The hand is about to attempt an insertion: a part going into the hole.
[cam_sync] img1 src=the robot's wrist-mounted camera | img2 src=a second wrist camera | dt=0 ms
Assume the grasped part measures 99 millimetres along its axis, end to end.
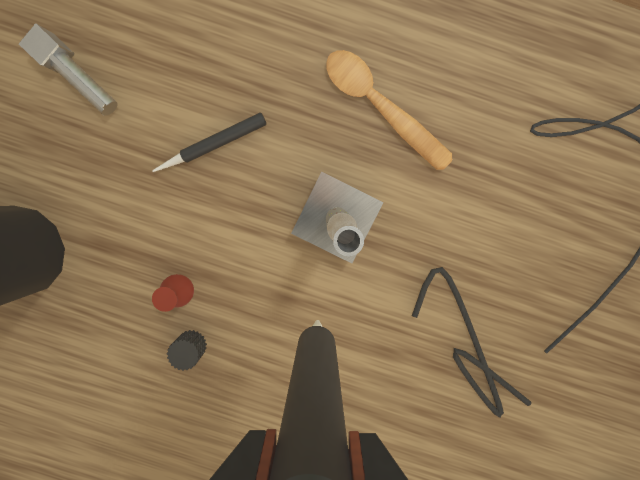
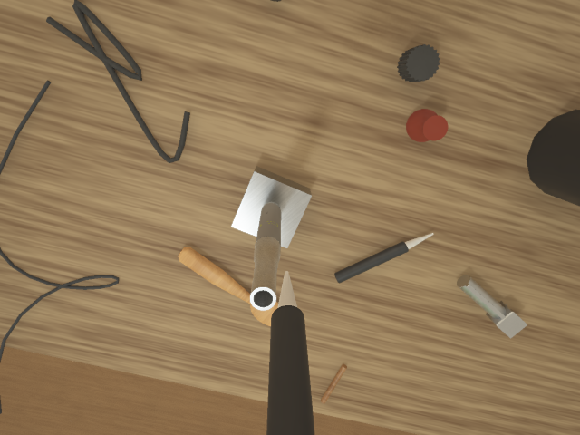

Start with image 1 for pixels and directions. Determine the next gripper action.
Swing the part's back end 5° toward the bottom of the picture, pivoting on its tip. Shift the part 12.3 mm to the right and 25.8 mm toward the top of the picture. Then slide it straight in.
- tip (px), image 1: (317,321)
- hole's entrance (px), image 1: (348,241)
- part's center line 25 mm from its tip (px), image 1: (316,341)
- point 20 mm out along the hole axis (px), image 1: (352,247)
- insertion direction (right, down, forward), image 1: [0.02, -0.11, 0.99]
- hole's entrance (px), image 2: (263,298)
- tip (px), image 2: (286,272)
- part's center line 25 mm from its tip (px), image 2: (287,313)
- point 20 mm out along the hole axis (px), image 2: (260,323)
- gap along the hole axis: 25.0 mm
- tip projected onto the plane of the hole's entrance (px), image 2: (286,247)
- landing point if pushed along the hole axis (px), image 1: (318,302)
